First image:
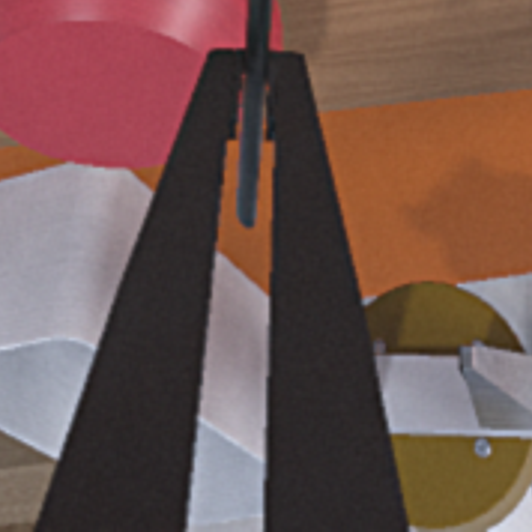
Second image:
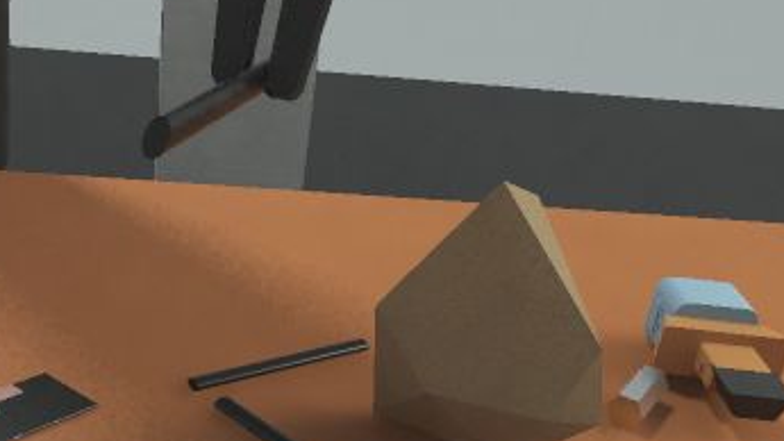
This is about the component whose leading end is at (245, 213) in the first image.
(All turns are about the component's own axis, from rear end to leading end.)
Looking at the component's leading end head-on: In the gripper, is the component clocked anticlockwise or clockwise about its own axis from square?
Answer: clockwise

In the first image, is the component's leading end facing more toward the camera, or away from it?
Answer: away

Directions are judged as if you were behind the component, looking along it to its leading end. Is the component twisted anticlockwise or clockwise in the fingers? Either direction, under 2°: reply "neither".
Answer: anticlockwise

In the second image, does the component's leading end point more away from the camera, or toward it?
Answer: toward
